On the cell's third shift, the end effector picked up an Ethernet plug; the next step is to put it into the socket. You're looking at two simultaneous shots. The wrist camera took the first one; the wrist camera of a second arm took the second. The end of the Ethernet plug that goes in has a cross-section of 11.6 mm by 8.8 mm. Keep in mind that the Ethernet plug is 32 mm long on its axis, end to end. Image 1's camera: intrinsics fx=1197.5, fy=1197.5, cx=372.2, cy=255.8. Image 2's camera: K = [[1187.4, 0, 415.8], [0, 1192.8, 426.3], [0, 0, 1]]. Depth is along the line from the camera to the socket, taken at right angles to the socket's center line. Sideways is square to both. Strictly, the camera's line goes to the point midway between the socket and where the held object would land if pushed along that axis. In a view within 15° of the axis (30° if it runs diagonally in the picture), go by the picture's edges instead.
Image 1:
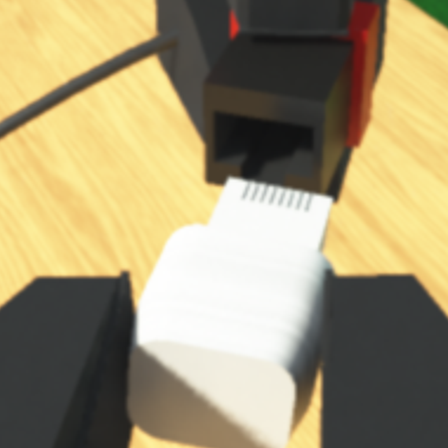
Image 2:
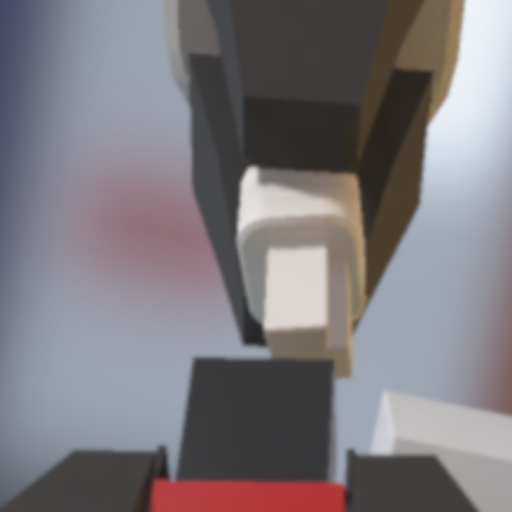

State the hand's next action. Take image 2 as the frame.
Swing the Ethernet plug's tail end 4° nearer to the camera, pivoting on its leading end. Roll it 4° anticlockwise, as seen from its tail end. Move the Ethernet plug 3.1 mm to the left and 4.0 mm nearer to the camera. Then guide it straight in.
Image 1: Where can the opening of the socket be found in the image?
(263, 144)
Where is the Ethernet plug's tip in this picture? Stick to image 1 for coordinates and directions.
(278, 211)
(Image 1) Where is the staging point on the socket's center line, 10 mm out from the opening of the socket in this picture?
(238, 190)
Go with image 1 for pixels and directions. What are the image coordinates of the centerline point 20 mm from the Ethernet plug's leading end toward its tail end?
(239, 318)
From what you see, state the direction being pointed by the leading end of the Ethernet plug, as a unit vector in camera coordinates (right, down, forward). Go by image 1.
[0.13, -0.56, 0.82]
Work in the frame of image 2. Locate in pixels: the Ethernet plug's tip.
(301, 367)
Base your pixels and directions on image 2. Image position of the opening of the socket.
(268, 405)
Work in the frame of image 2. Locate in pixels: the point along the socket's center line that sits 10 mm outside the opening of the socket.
(275, 333)
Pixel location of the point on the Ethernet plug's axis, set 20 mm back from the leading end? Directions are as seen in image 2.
(303, 251)
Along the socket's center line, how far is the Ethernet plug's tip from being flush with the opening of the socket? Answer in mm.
9.0 mm
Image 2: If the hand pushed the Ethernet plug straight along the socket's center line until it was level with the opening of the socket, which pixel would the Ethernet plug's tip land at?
(296, 431)
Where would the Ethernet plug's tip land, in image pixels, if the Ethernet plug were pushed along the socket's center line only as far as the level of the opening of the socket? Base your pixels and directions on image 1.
(297, 169)
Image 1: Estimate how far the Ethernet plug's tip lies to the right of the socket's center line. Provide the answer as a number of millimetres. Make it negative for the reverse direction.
+4.9
